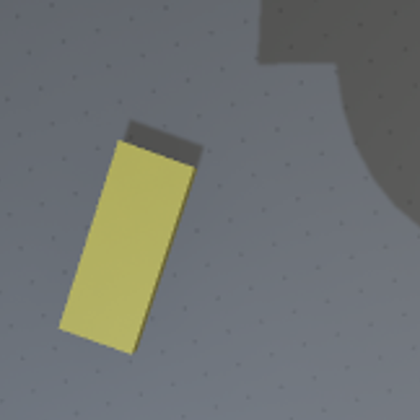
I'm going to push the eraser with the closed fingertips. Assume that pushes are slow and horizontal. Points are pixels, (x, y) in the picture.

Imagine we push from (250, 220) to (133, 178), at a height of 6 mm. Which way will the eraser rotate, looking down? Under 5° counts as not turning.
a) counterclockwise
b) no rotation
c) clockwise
a
